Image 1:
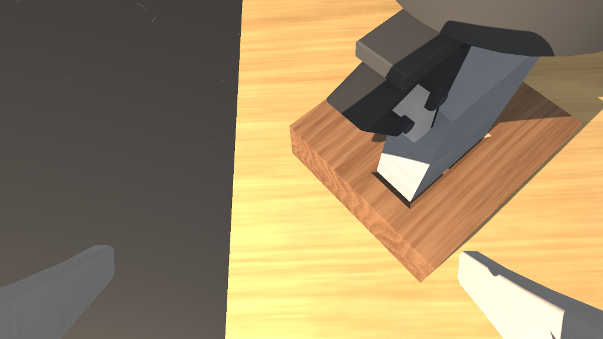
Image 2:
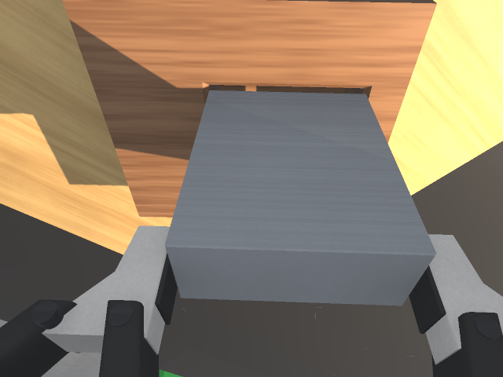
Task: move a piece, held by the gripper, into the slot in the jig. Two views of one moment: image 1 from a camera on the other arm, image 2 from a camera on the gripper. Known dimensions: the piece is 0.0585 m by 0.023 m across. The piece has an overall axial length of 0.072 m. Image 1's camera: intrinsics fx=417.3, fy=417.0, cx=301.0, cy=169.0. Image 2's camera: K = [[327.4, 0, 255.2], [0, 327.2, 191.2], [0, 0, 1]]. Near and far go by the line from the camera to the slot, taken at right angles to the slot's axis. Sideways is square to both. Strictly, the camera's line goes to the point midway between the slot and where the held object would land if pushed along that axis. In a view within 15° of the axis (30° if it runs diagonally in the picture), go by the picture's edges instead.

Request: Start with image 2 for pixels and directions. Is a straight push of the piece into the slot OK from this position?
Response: Yes. It's lined up and straight, so push it straight in.
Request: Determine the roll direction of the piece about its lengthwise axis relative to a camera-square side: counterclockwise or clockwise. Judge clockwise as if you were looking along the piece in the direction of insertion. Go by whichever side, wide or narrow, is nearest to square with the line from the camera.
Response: Clockwise
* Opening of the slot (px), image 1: x=431, y=153
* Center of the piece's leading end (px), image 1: x=432, y=152
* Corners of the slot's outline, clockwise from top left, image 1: x=375, y=171, x=451, y=108, x=486, y=135, x=409, y=204
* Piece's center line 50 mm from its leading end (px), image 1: x=461, y=94
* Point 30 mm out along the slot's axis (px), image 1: x=447, y=122
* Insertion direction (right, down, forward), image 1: [0.03, 0.45, 0.89]
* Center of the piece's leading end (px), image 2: x=285, y=118
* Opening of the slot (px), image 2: x=284, y=116
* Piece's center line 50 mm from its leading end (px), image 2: x=290, y=210
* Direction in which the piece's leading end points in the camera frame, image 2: [0.03, -0.69, 0.72]
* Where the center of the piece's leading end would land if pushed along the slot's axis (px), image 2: x=284, y=116
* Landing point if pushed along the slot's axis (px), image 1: x=431, y=153
